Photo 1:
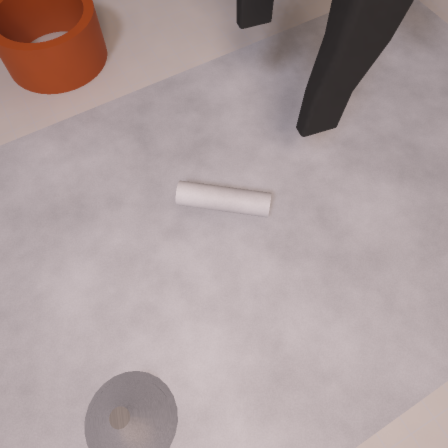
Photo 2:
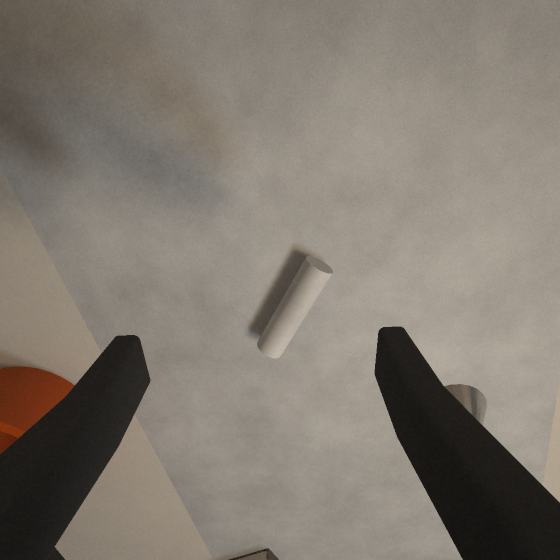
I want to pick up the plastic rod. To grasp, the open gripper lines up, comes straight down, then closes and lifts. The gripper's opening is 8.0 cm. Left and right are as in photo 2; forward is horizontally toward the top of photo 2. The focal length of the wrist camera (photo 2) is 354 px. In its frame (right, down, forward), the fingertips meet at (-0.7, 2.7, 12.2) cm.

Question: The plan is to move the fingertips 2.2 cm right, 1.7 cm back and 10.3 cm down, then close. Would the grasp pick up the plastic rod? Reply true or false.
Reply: true

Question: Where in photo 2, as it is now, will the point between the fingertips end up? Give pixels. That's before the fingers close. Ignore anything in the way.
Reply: (303, 274)

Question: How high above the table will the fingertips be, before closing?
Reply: 0.7 cm

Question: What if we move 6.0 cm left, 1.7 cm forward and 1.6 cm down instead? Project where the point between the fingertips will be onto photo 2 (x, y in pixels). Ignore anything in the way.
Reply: (97, 292)

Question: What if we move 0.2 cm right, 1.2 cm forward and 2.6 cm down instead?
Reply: (266, 290)

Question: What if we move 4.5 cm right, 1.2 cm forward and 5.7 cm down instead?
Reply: (361, 260)

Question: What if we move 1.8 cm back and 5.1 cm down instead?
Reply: (266, 321)

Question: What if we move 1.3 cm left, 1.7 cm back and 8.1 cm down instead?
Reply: (244, 291)

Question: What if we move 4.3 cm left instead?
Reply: (135, 356)

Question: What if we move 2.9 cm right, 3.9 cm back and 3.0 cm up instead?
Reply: (348, 514)
